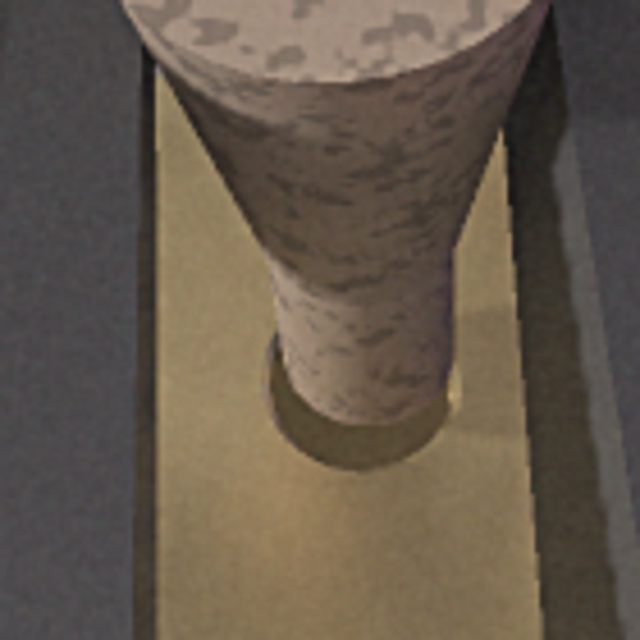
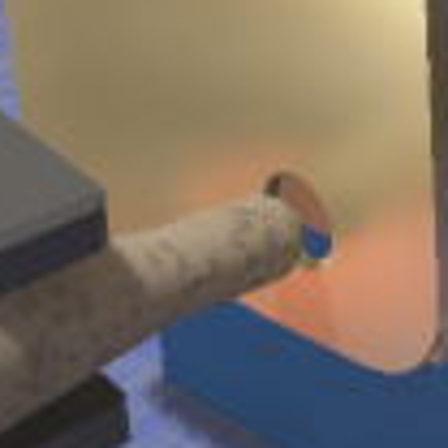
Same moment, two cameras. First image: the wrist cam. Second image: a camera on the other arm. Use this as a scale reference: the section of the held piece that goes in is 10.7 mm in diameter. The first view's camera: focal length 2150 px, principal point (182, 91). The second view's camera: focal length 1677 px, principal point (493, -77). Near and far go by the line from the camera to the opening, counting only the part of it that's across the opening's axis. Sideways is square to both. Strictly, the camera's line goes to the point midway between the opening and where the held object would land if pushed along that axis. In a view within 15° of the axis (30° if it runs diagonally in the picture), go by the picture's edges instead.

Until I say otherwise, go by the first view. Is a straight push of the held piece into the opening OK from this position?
Not yet. Swing the held piece's tail end 4.4° right and 2.1° to the far side, pivoting on its tip. Then slide it straight in.
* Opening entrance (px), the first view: (361, 379)
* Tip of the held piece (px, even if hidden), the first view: (369, 361)
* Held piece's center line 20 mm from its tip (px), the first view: (358, 209)
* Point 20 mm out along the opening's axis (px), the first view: (376, 223)
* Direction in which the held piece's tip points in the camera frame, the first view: [0.11, 0.53, 0.84]
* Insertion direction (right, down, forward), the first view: [0.03, 0.55, 0.83]
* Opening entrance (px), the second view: (296, 221)
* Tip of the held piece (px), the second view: (281, 232)
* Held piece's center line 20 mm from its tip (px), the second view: (143, 282)
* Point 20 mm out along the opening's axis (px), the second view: (164, 284)
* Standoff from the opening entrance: 2.5 mm
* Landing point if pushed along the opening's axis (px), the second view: (297, 224)
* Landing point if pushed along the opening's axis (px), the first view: (368, 379)
